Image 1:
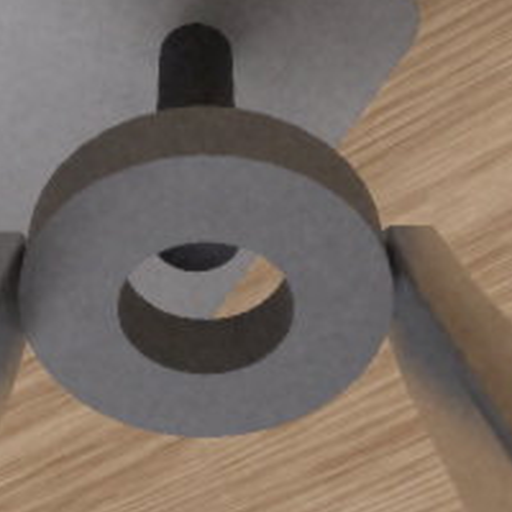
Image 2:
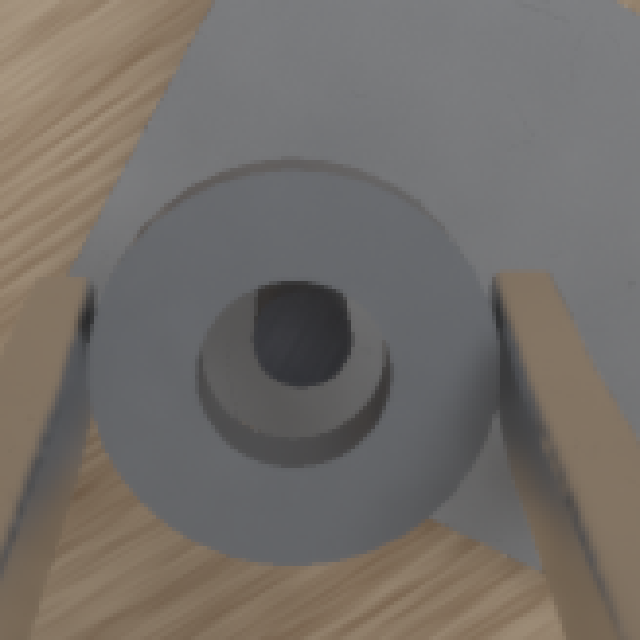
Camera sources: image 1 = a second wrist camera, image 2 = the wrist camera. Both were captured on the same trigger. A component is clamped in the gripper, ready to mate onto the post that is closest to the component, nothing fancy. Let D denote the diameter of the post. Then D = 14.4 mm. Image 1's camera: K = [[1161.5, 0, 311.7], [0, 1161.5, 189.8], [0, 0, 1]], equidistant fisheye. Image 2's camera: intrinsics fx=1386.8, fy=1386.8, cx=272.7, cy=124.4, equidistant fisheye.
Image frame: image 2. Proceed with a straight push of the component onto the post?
Yes. It's lined up and straight, so guide it straight on.
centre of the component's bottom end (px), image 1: [205, 257]
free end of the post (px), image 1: [196, 236]
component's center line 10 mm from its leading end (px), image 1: [205, 300]
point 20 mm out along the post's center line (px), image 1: [197, 323]
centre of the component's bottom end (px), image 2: [293, 351]
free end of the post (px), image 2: [302, 339]
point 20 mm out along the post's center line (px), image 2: [303, 378]
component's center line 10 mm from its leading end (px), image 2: [293, 371]
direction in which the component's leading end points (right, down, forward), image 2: [0.01, -0.10, 1.00]
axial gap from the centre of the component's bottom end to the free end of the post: 5 mm
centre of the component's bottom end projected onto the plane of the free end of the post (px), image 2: [293, 341]
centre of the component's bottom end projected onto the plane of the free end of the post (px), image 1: [204, 235]
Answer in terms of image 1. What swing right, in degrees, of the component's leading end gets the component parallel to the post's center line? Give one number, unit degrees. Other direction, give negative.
-0.3
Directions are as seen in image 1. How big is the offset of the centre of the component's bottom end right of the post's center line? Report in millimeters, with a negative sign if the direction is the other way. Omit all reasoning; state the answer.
1
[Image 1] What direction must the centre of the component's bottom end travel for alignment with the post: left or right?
left
